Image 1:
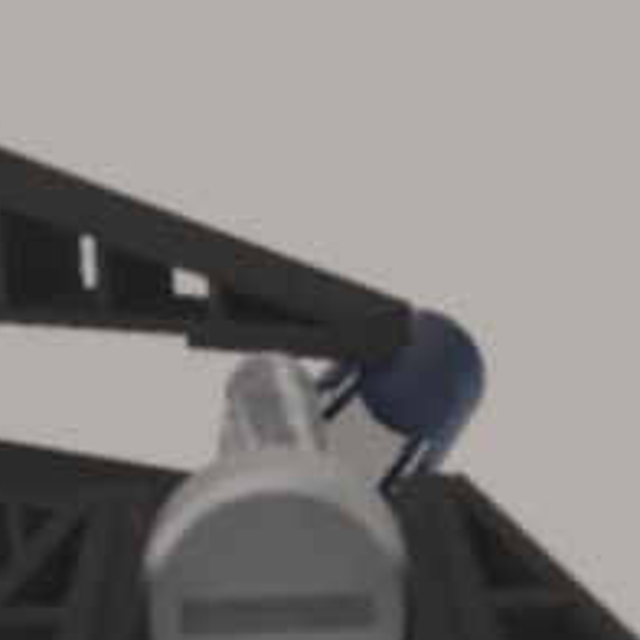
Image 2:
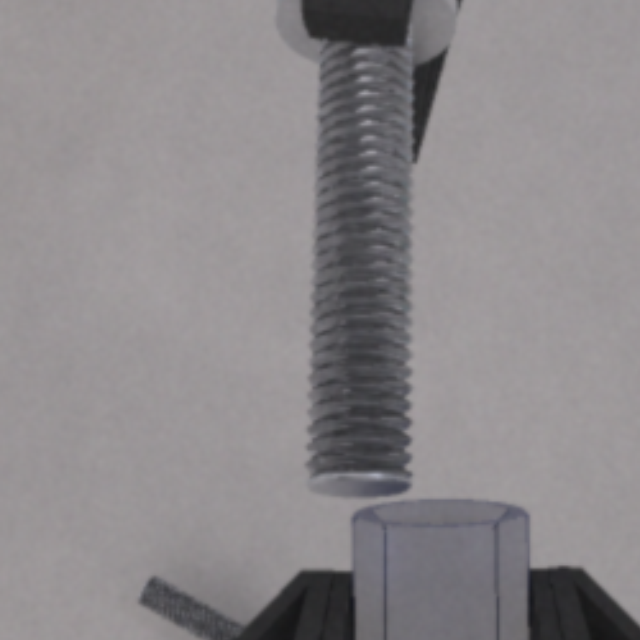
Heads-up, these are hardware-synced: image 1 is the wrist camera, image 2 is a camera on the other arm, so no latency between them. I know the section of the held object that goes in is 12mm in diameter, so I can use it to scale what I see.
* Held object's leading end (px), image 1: [270, 396]
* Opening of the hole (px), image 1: [347, 458]
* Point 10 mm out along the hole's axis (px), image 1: [326, 483]
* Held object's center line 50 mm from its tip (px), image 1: [274, 540]
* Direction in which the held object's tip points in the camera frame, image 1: [-0.02, -0.06, 1.00]
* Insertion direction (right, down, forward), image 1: [0.30, -0.07, 0.95]
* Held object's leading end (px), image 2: [358, 489]
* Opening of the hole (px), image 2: [440, 512]
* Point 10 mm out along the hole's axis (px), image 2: [439, 425]
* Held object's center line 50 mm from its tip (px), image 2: [365, 85]
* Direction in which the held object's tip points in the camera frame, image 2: [0.01, 0.94, -0.34]
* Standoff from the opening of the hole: 4 mm
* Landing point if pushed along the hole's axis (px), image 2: [359, 525]
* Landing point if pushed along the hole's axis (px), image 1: [279, 388]
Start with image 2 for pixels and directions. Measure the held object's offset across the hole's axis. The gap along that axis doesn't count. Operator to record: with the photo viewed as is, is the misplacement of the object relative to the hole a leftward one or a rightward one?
Leftward
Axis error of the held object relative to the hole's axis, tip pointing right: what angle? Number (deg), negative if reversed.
-1
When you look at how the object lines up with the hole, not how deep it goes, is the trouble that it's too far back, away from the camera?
No
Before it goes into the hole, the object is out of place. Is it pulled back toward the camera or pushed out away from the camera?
Pulled back
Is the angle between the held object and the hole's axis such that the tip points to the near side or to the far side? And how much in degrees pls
Near side, 18 degrees
